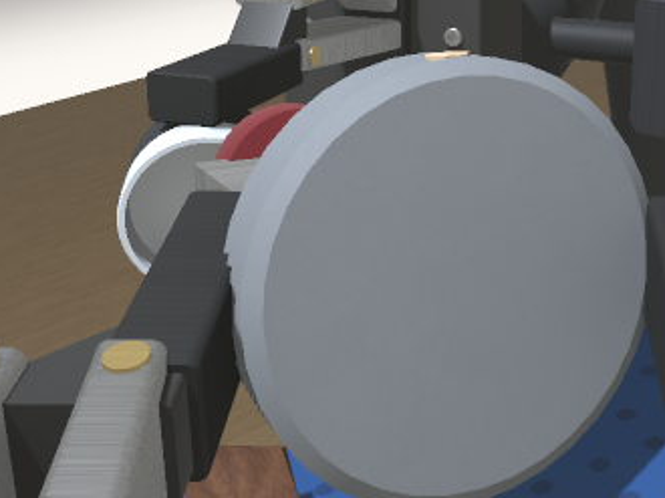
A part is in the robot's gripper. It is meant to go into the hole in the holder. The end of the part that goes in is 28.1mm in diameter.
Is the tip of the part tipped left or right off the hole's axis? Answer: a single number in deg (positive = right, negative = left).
-13

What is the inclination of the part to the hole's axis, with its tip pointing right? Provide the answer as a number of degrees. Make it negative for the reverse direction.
-13

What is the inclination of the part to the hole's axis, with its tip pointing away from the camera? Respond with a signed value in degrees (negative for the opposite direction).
10

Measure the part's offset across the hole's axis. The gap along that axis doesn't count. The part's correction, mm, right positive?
-14.6 mm

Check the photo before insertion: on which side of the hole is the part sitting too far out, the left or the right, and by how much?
The right, 14.6 mm

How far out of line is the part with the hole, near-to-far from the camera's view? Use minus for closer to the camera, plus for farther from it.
-9.8 mm

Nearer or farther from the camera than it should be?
nearer
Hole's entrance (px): (206, 216)
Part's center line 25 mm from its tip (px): (324, 198)
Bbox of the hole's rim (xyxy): [124, 142, 284, 288]
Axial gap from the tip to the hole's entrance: 6.6 mm
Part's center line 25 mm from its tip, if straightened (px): (290, 225)
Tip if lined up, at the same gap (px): (205, 229)
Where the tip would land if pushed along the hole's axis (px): (283, 164)
